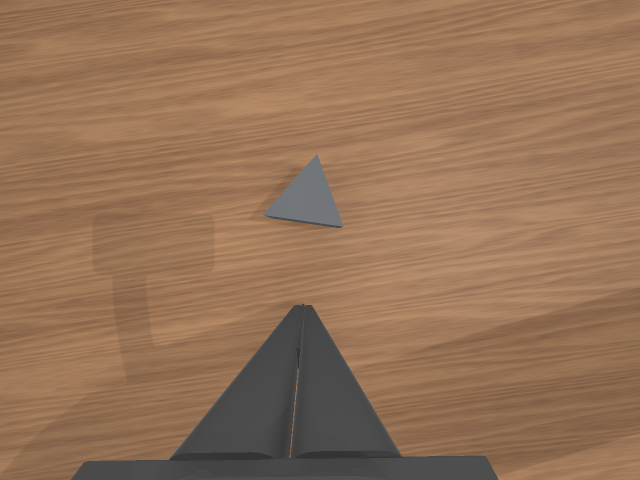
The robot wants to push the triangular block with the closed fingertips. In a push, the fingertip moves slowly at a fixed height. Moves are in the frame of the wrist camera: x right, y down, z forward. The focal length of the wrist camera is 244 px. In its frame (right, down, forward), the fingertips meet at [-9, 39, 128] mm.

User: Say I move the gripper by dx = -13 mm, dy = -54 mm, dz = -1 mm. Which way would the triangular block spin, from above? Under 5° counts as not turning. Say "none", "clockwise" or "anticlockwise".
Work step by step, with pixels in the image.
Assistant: The push goes from [303, 313] to [277, 210].
In the image, it goes mostly up.
The center of mass is at [309, 202].
The push's line passes left of the center of mass.
Pushing up, left of the center of mass, turns it clockwise.
Answer: clockwise

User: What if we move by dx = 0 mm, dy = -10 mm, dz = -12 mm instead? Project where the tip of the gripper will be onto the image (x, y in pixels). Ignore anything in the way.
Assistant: [301, 299]

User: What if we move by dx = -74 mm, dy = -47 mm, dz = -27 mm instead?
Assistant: [120, 219]

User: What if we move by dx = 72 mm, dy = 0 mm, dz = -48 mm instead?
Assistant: [510, 356]

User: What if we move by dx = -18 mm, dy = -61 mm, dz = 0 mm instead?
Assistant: [268, 198]
